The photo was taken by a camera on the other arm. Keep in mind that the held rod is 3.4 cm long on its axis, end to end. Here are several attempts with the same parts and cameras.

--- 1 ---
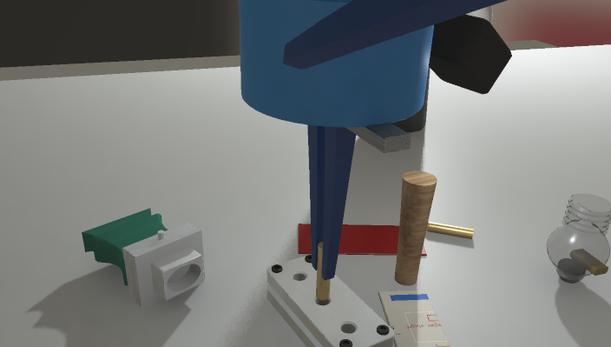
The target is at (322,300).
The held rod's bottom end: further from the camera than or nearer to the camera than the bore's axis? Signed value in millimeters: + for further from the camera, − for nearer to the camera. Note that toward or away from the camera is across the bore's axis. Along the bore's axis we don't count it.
0.0

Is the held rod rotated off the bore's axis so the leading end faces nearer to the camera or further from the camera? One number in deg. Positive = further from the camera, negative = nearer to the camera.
0

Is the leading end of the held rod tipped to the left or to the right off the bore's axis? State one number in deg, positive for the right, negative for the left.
0

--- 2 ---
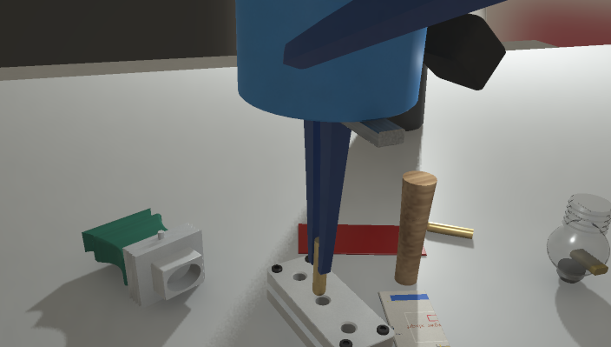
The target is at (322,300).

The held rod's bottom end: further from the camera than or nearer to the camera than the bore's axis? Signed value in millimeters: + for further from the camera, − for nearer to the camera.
3.6

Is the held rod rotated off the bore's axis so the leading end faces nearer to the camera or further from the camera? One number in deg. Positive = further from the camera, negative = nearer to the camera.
0

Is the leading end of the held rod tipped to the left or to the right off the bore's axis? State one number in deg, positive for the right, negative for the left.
0

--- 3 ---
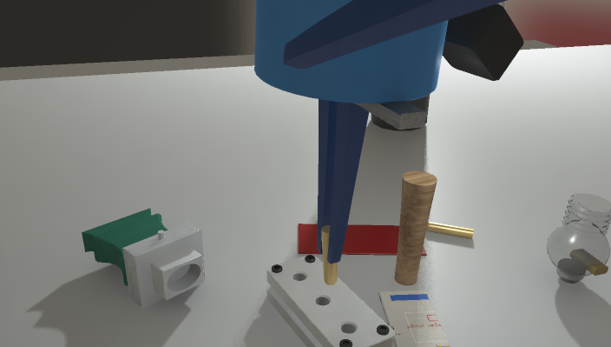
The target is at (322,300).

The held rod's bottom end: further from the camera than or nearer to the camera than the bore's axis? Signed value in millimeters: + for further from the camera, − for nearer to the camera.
3.1

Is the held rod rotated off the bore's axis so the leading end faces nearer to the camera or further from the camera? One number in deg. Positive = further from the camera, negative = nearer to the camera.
2

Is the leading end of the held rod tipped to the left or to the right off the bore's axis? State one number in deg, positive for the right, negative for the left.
5

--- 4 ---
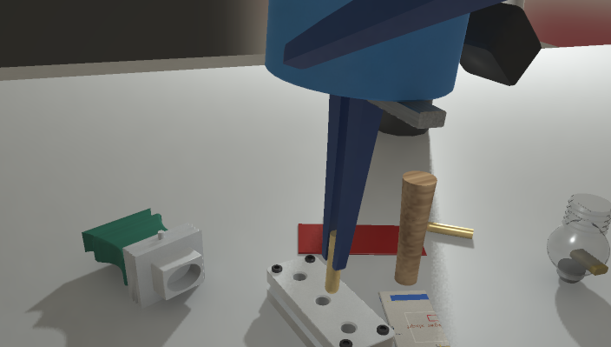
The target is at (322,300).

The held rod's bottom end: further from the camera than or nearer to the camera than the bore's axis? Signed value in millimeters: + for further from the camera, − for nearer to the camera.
-8.9

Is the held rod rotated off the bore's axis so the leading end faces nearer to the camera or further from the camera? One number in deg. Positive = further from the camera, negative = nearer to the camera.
-2

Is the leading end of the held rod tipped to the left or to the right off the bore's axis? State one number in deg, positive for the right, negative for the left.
-2

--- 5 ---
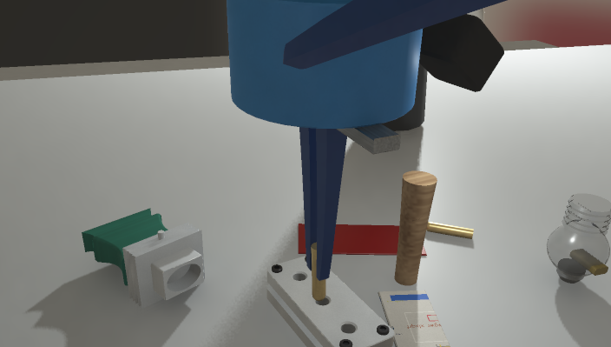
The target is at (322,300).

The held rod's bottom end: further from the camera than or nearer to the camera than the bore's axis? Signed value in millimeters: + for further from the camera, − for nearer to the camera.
0.1

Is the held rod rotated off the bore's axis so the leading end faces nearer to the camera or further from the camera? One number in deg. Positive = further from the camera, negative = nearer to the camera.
2

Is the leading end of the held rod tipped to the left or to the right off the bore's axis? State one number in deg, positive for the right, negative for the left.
3

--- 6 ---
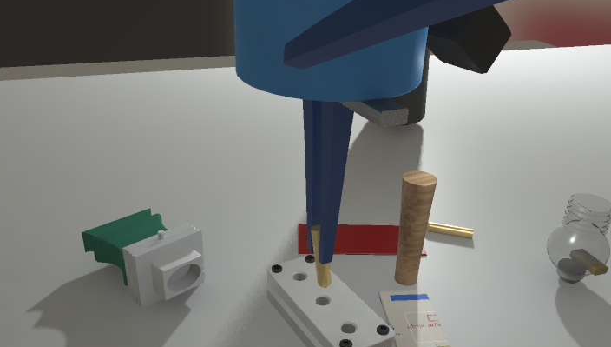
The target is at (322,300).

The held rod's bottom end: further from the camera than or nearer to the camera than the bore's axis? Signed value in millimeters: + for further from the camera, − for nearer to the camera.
-1.7

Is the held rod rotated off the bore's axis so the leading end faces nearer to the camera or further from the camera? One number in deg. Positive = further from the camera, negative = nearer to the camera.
-4

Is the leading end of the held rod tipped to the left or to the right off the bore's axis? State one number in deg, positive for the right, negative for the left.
9

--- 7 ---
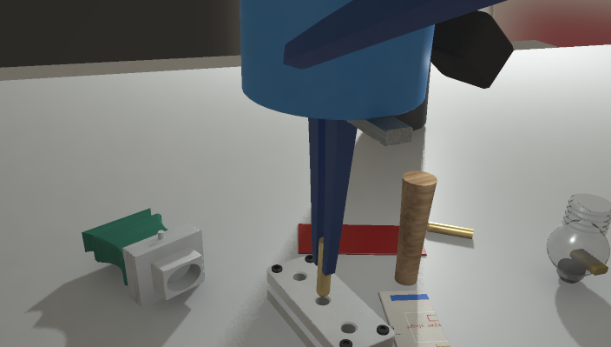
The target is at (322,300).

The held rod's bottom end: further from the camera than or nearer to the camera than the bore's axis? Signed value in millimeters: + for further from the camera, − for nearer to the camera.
0.1

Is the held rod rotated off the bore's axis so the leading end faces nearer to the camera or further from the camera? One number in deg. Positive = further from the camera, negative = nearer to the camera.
0

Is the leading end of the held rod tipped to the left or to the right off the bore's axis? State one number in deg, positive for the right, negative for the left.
0
